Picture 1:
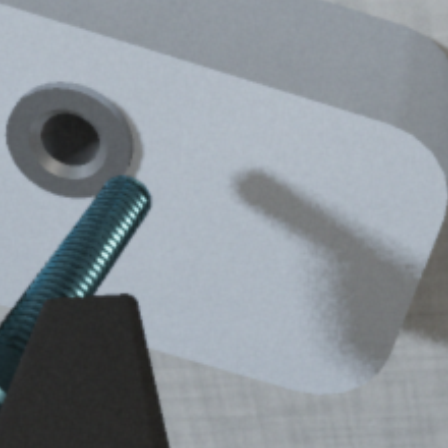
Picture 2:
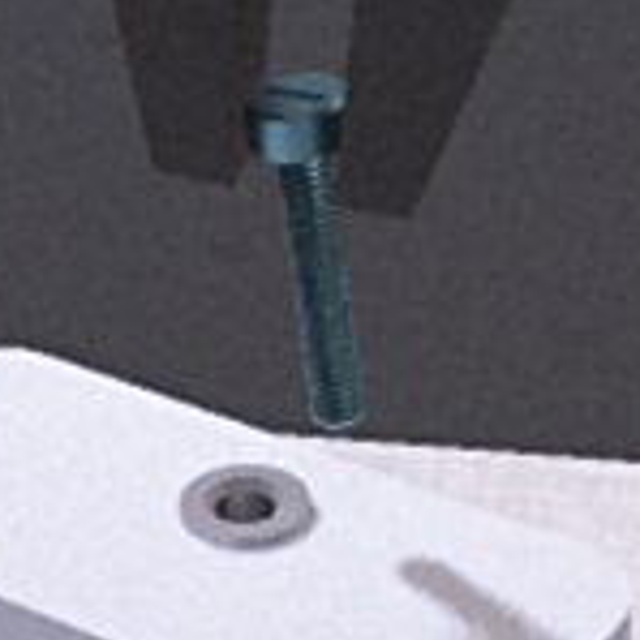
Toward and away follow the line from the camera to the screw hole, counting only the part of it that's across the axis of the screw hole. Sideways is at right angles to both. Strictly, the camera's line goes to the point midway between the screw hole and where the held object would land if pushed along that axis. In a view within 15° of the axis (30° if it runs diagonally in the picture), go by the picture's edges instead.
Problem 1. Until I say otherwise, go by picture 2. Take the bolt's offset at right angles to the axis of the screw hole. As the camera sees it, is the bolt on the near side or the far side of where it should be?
the near side
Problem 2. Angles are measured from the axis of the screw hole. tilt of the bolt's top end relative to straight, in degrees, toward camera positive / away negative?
-2°
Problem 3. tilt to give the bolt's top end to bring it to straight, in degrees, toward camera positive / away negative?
+2°
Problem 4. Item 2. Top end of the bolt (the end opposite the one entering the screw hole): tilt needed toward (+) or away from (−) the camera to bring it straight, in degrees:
2°
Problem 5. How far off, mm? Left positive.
-9 mm
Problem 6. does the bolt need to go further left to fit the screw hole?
yes
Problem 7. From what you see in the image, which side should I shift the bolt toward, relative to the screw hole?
The left
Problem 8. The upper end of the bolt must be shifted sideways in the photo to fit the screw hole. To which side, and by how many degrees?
Right, 6°
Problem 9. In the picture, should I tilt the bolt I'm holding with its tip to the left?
Yes
